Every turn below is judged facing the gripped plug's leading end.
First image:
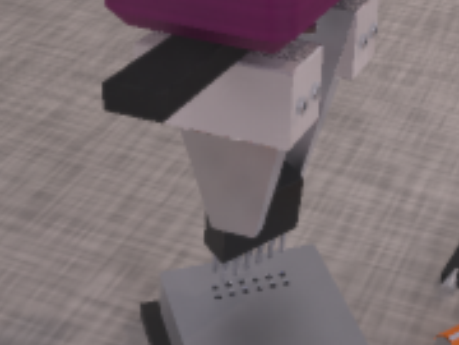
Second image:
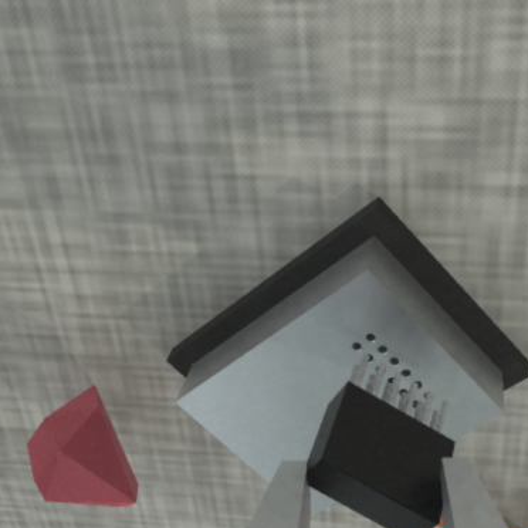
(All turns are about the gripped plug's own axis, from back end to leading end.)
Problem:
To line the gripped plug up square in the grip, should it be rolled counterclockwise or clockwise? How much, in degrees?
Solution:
30° clockwise
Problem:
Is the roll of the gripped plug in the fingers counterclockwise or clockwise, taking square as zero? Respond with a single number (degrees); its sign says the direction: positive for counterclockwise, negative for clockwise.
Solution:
+30
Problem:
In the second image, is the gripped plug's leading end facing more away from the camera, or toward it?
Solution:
Away
